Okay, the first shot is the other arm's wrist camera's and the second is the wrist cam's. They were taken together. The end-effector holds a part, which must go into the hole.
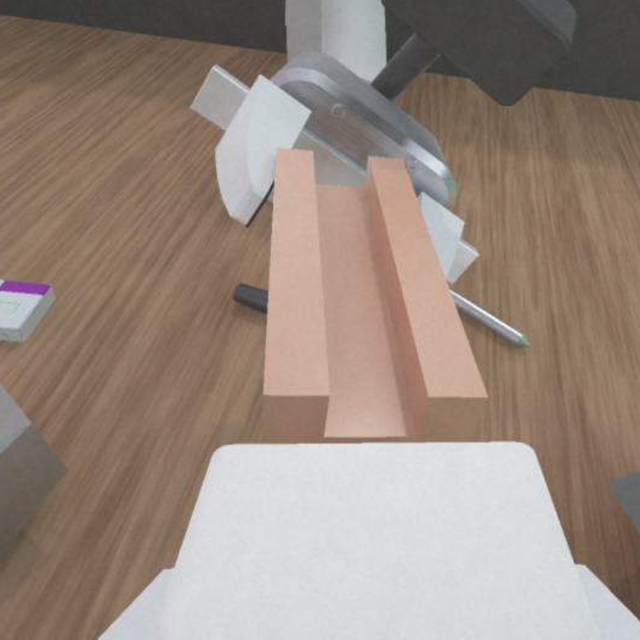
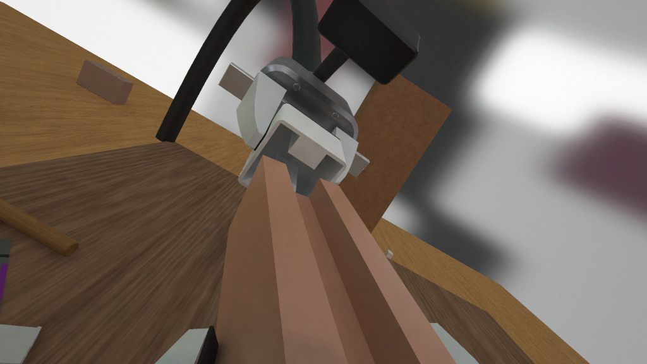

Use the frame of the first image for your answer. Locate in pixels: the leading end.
[364, 464]
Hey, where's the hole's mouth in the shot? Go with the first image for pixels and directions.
[374, 551]
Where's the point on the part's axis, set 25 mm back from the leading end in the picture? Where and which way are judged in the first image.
[352, 364]
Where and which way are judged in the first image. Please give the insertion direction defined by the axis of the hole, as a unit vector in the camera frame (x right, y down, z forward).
[0.01, 0.48, -0.88]
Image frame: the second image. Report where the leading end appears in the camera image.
[284, 206]
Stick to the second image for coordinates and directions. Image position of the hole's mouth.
[291, 173]
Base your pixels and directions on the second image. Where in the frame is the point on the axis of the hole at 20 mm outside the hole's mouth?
[289, 193]
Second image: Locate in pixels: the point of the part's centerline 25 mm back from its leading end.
[291, 238]
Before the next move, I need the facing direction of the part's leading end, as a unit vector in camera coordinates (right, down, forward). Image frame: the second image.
[-0.22, -0.40, 0.89]
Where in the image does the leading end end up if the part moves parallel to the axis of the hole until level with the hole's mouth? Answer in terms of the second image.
[288, 183]
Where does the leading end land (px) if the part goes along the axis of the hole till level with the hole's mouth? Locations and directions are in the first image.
[362, 577]
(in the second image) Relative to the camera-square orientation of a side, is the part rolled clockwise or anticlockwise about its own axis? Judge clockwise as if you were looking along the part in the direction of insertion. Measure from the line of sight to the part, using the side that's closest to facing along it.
clockwise
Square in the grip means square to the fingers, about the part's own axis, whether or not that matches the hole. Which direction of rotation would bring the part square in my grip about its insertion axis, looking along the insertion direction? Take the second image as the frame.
Counterclockwise
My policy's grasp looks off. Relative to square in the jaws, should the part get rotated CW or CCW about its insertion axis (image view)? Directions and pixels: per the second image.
CCW
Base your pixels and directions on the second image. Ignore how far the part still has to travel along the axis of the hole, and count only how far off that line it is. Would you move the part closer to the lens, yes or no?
Yes
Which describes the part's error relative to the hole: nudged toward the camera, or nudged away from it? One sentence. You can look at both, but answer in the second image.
It's nudged away from the camera.
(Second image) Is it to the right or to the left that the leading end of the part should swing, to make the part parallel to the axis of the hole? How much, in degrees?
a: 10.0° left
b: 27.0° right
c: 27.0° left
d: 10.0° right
d
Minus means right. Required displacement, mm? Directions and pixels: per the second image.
-1 mm
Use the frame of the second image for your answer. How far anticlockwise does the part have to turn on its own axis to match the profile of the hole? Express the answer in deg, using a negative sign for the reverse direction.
-8.2
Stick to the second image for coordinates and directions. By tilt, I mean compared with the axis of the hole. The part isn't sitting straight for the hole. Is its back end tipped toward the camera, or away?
Toward
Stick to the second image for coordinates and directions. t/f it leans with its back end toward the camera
true
